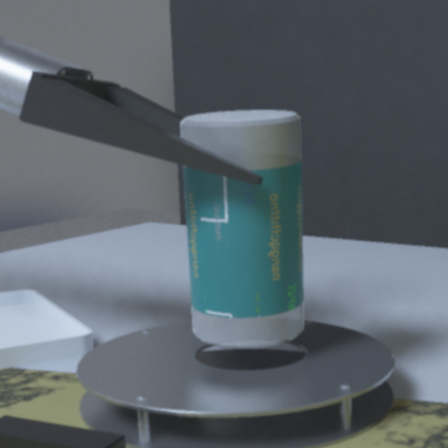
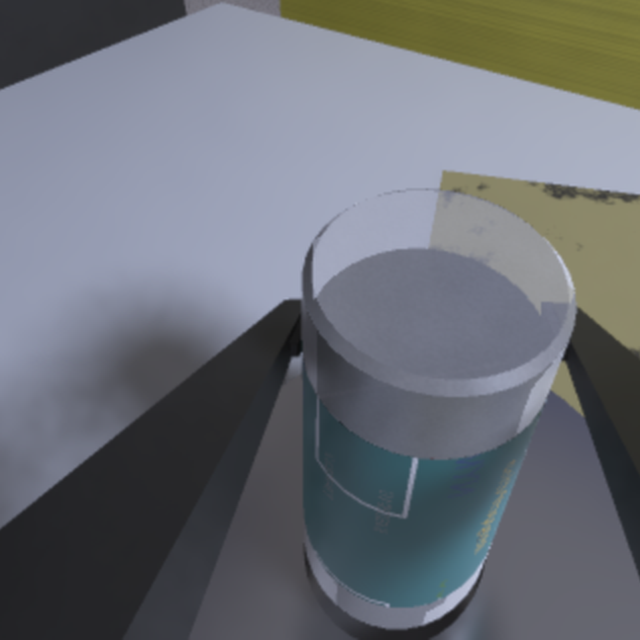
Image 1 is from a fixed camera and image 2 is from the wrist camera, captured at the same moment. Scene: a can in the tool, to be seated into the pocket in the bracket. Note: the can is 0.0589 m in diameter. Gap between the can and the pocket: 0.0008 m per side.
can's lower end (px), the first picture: [248, 330]
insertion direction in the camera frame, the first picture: [0.03, 0.96, 0.29]
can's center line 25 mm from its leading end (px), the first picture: [246, 285]
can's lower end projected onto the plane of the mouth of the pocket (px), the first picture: [249, 352]
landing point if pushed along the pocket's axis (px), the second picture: [396, 535]
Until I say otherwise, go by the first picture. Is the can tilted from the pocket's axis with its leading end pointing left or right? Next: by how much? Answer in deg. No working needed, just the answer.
1° right
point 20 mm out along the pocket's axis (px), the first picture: [249, 316]
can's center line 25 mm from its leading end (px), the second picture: [404, 476]
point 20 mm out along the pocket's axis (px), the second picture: [398, 502]
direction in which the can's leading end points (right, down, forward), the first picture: [0.04, 0.94, 0.34]
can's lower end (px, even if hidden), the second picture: [397, 517]
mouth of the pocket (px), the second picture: [396, 532]
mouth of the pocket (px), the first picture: [250, 352]
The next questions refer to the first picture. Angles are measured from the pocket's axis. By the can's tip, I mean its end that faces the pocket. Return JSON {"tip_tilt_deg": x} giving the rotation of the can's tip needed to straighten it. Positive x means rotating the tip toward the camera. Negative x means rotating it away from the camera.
{"tip_tilt_deg": 3}
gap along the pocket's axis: 12 mm
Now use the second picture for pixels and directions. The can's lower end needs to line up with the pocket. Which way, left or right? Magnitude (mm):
0 mm
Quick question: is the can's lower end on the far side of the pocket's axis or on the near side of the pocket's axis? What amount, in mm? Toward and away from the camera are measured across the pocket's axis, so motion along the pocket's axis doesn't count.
1 mm to the near side
